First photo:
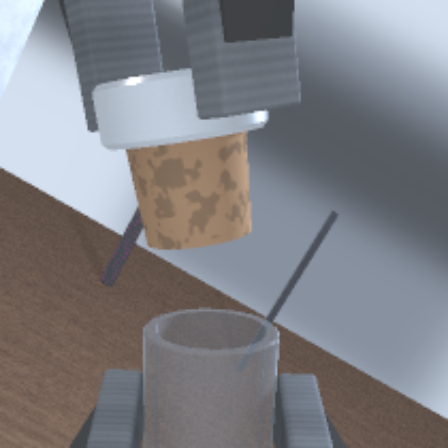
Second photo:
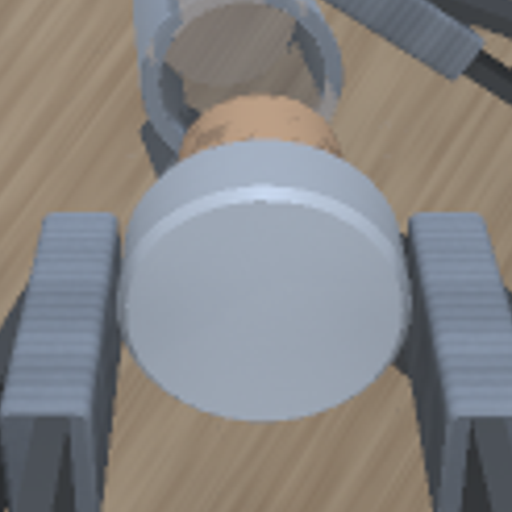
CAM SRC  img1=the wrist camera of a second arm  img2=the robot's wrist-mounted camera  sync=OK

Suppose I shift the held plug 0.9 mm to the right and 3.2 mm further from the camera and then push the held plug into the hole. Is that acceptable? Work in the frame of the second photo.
No. That move goes the wrong way. Swing the held plug's rear end 8° to the right and 5° nearer to the camera, pivoting on its leading end. Move the held plug 0.9 mm to the right and 3.2 mm nearer to the camera. Then guide it straight in.
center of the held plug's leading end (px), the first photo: (199, 236)
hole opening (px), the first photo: (211, 329)
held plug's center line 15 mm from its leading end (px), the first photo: (187, 153)
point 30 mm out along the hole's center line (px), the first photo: (215, 173)
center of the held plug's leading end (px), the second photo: (260, 165)
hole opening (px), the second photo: (242, 82)
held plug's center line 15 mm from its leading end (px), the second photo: (262, 238)
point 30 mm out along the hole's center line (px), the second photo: (272, 180)
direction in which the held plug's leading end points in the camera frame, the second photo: [0.01, -0.48, 0.88]
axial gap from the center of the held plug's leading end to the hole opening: 18.8 mm
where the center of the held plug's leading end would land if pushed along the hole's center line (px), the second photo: (242, 106)
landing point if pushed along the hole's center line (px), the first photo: (197, 332)
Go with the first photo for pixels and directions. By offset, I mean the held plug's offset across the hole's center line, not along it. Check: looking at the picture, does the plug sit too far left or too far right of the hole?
Too far left
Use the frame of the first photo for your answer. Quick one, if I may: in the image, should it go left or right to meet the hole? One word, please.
right
